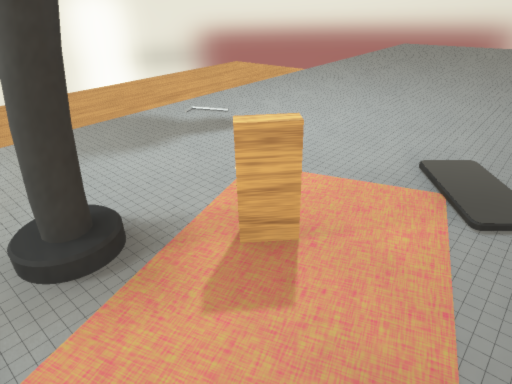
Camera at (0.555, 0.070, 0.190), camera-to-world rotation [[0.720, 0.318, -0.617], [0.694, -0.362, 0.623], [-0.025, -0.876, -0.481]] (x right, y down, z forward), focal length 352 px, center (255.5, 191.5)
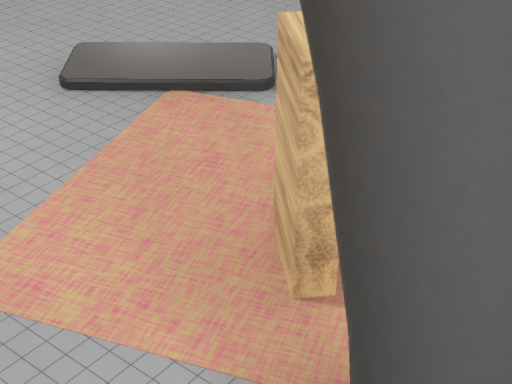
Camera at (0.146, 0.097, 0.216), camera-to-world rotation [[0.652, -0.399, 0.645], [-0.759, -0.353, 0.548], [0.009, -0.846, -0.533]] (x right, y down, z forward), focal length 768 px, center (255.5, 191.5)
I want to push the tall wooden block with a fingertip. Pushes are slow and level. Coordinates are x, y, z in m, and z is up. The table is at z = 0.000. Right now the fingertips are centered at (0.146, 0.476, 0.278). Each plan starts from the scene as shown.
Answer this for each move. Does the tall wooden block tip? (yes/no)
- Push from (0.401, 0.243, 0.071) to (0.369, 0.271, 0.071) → yes
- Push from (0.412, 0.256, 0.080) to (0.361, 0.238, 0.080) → yes
